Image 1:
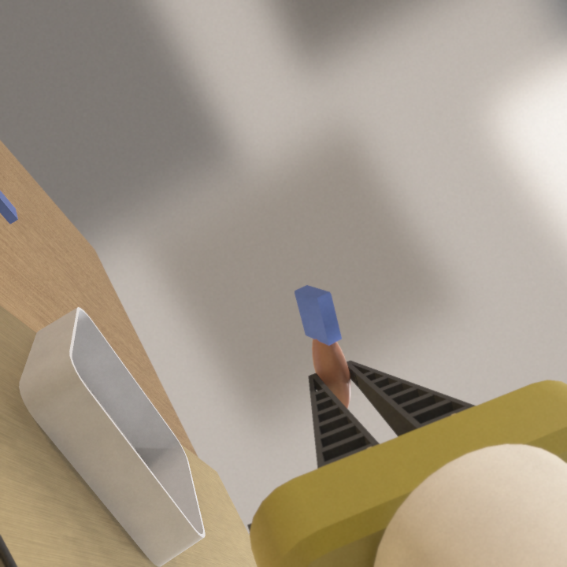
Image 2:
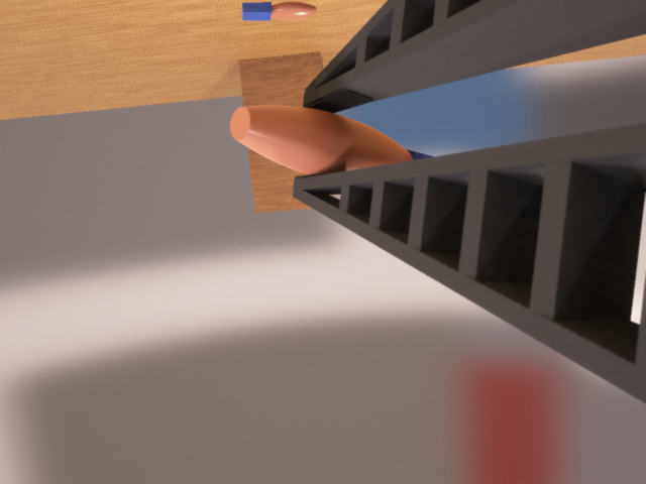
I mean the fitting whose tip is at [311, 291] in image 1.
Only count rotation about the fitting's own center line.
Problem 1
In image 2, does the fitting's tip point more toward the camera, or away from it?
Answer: Away
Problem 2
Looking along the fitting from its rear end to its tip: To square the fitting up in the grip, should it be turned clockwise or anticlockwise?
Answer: Anticlockwise
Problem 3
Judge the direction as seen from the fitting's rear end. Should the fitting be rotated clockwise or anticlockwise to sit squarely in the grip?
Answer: Anticlockwise
